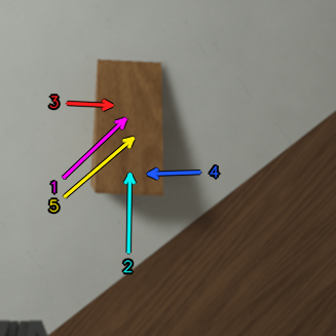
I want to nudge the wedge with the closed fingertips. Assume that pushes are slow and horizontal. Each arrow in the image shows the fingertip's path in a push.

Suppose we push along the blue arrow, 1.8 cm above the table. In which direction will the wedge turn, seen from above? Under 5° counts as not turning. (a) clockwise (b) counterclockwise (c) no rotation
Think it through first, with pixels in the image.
The push goes from (199, 172) to (148, 173).
In the image, it goes mostly left.
The center of mass is at (126, 143).
The push's line passes below the center of mass.
Pushing left, below the center of mass, turns it clockwise.
Answer: a
